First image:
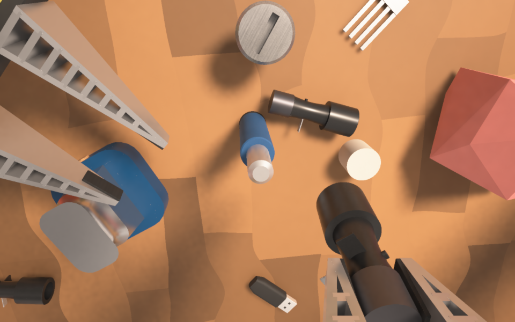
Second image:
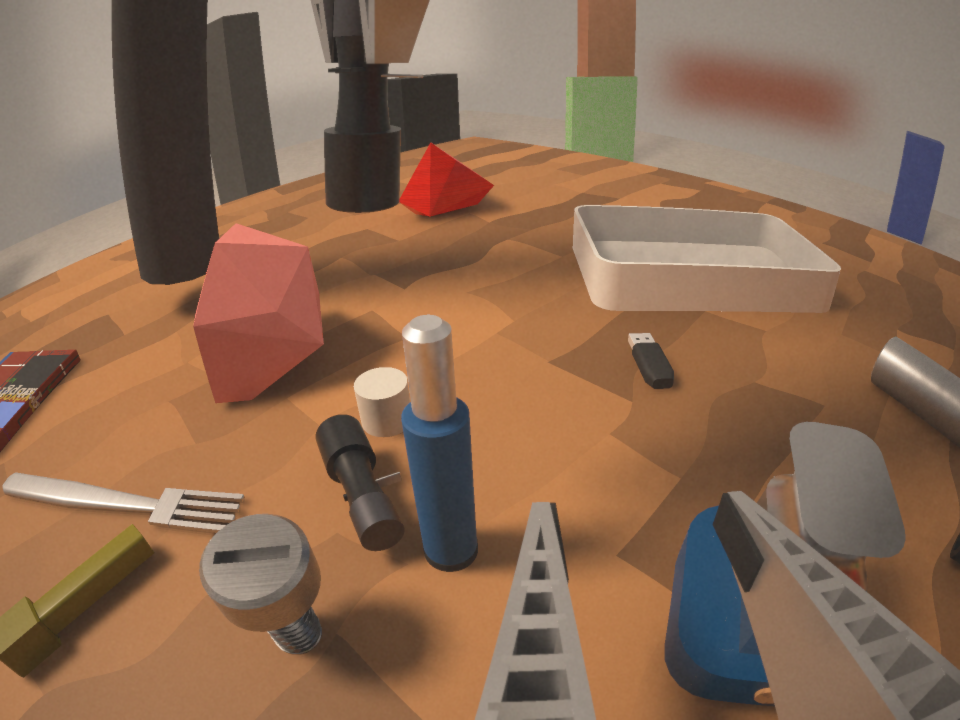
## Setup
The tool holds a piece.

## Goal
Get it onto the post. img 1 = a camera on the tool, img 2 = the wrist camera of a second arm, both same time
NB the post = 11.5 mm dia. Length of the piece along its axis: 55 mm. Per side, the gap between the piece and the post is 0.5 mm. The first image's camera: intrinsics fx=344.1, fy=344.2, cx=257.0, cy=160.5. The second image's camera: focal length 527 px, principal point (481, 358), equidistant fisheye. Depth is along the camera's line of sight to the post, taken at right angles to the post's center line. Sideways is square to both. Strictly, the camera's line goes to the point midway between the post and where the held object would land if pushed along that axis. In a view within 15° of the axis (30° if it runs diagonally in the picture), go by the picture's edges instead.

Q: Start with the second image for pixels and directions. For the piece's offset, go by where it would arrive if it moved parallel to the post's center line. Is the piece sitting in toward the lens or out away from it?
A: out
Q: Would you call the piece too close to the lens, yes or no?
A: No
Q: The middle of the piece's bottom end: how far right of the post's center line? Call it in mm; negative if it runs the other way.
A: -11.9
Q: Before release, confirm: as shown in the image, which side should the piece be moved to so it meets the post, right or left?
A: Right
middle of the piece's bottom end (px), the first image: (340, 203)
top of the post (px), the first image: (261, 173)
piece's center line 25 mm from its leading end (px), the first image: (357, 245)
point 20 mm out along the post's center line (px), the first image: (264, 194)
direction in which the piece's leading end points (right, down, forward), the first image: [0.00, -0.43, 0.90]
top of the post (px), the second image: (425, 322)
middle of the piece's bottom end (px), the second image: (362, 202)
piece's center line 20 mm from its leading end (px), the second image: (362, 125)
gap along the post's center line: 22.3 mm
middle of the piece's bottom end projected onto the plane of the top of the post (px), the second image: (372, 280)
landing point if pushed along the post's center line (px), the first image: (326, 179)
